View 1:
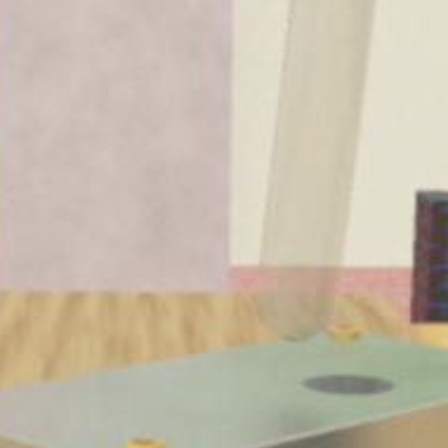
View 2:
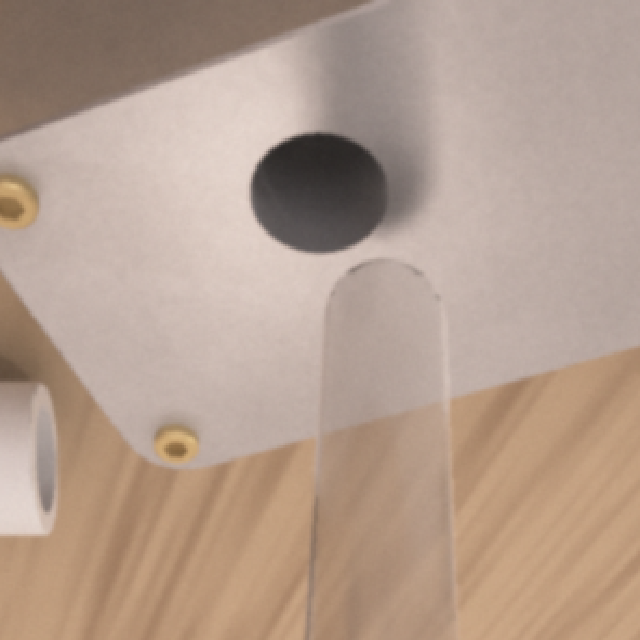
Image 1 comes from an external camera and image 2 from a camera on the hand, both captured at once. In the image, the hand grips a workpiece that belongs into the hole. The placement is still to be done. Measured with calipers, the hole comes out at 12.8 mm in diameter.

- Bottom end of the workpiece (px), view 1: (291, 339)
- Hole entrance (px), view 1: (348, 384)
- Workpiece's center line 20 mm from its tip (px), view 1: (309, 194)
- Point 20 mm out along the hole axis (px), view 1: (353, 238)
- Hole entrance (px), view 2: (319, 195)
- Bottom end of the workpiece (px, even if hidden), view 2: (385, 287)
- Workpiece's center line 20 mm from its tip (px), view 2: (383, 427)
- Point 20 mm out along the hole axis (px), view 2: (325, 344)
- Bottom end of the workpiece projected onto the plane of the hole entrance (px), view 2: (381, 249)
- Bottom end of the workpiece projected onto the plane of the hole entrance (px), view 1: (290, 379)

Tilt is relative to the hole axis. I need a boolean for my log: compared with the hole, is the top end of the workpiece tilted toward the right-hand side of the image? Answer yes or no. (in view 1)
yes

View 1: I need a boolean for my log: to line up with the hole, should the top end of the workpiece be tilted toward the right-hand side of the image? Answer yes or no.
no

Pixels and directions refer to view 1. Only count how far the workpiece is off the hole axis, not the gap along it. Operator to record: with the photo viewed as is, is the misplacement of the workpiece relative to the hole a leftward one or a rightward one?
Leftward

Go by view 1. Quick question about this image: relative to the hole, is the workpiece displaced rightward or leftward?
It's displaced leftward.

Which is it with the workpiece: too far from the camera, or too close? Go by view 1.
Too far from the camera, 2.4 mm.

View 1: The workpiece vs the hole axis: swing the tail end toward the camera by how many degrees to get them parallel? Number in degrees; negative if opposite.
-3

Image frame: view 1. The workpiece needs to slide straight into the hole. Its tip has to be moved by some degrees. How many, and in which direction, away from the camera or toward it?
3 degrees, toward the camera.
